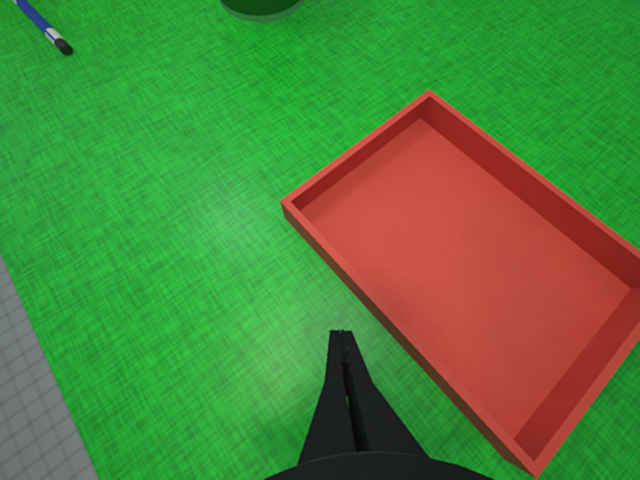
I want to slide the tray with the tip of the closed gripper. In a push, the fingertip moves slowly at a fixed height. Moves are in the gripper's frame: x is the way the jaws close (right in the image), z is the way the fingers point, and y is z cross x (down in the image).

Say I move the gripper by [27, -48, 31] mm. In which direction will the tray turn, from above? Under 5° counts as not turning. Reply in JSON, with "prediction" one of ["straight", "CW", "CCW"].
{"prediction": "CW"}

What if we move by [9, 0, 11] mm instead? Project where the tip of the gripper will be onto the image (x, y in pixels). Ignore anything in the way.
[355, 332]

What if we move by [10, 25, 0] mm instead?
[359, 390]
